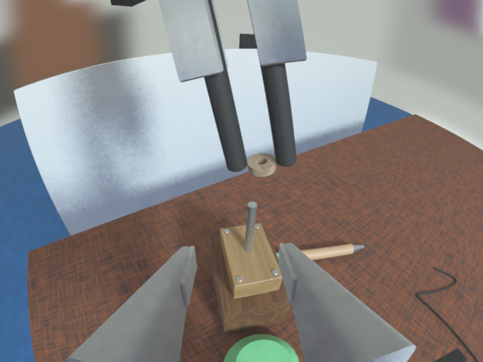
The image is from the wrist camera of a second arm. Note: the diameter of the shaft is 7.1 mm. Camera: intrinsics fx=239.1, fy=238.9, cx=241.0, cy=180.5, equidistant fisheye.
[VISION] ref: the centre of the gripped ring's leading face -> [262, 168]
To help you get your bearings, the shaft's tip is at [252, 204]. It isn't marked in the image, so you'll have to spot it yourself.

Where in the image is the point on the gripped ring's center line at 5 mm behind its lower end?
[261, 162]
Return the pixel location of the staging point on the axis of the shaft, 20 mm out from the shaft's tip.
[254, 183]
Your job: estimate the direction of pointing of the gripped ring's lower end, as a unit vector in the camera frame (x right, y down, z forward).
[0.12, 0.76, 0.64]
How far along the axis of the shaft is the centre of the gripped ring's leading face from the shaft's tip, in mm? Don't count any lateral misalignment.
32 mm
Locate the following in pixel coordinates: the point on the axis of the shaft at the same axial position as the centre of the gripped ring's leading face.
[255, 168]
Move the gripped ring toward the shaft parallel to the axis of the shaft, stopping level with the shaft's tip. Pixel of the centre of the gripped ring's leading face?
[258, 203]
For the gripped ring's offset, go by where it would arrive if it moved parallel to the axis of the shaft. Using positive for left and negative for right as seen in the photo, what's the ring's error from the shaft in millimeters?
-4 mm
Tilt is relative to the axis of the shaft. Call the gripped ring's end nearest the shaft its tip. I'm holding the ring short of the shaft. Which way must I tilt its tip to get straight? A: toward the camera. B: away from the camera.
A
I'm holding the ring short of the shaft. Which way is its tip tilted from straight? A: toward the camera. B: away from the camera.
B
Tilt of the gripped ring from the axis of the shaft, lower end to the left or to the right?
right
